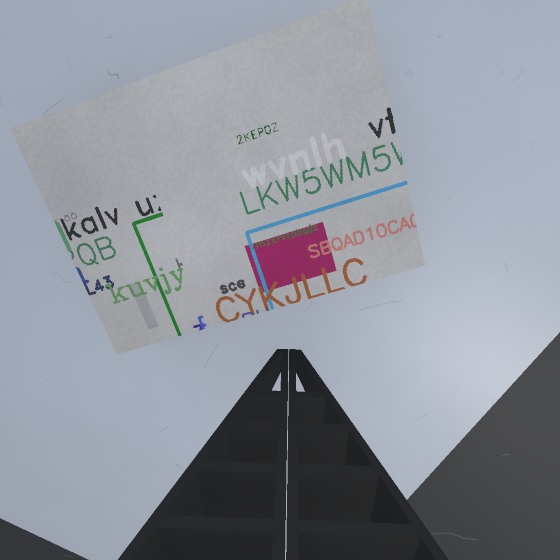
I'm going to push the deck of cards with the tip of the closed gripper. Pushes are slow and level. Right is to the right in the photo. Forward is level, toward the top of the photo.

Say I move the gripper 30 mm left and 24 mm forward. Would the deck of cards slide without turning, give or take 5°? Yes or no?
No
